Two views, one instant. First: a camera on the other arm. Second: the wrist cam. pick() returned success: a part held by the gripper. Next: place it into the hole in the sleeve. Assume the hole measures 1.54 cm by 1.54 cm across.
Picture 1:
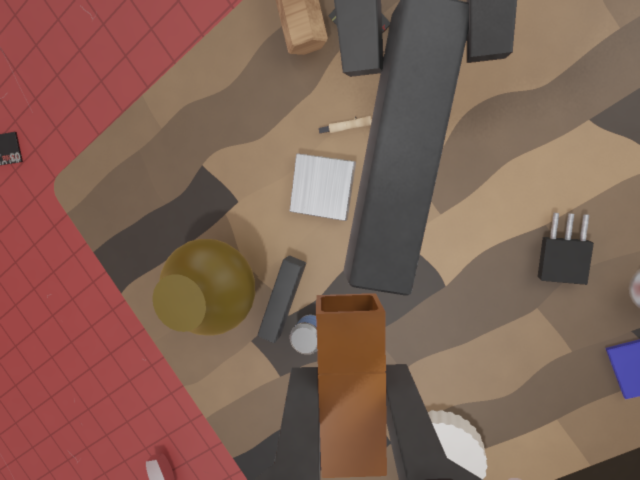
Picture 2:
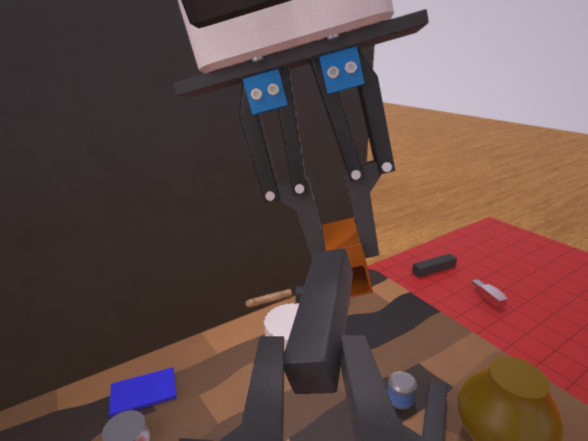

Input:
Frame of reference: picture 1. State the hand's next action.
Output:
Tilt the part's rear end 12° left, pivoting on its tip. Roll it 2° clockwise, as seen from its rear end. Shift the part 0.0069 m left and 0.0180 m away from the camera. Then guide it straight in.
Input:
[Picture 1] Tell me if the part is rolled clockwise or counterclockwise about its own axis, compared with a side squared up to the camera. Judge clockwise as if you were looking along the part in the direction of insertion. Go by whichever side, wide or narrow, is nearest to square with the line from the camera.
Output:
Counterclockwise
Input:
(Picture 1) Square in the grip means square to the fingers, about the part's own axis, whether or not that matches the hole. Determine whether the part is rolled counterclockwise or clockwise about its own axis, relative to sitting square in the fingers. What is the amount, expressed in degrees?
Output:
Counterclockwise, 18°
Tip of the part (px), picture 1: [375, 283]
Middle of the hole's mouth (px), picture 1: [348, 302]
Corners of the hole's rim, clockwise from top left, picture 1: [320, 296], [372, 294], [379, 310], [321, 312]
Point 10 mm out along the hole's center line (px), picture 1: [347, 267]
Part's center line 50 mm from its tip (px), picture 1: [419, 61]
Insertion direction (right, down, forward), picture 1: [0.03, 0.99, 0.14]
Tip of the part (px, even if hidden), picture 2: [333, 263]
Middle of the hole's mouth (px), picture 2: [351, 281]
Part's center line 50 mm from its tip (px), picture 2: [314, 350]
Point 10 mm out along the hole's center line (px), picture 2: [353, 294]
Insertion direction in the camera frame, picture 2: [0.01, -0.44, 0.90]
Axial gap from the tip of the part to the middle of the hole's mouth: 0.0100 m
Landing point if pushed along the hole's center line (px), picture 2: [331, 251]
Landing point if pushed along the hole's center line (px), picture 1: [375, 324]
